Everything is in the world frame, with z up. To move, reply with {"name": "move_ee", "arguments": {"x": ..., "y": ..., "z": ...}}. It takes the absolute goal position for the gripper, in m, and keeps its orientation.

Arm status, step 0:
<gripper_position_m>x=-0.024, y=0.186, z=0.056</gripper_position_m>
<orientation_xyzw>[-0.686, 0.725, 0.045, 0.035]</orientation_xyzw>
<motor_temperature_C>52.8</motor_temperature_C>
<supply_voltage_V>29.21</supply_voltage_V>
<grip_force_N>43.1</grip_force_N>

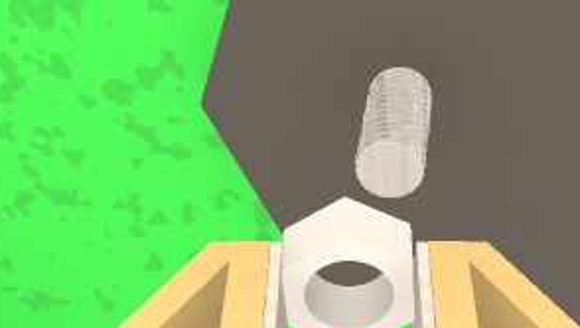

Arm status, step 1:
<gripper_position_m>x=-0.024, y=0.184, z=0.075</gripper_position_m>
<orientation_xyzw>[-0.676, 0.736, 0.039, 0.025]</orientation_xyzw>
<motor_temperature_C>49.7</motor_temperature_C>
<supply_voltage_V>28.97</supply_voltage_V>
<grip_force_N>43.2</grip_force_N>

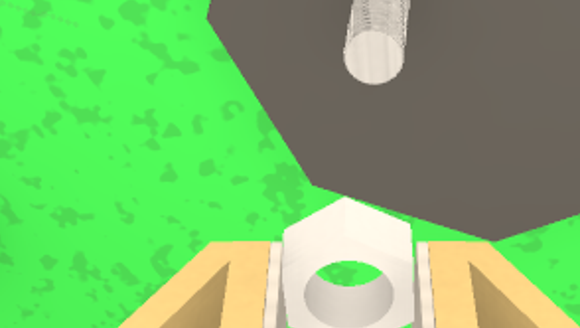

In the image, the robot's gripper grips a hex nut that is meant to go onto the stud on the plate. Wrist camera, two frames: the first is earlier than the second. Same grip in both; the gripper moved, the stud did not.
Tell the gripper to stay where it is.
{"name": "move_ee", "arguments": {"x": -0.024, "y": 0.184, "z": 0.075}}

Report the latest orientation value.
[-0.676, 0.736, 0.039, 0.025]
